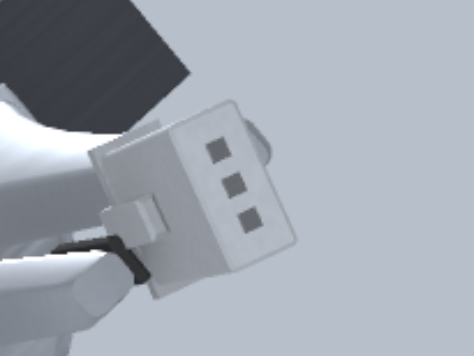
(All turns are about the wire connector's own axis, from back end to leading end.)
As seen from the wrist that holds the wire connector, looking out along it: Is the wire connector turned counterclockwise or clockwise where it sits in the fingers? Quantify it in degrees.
Counterclockwise, 17.2°
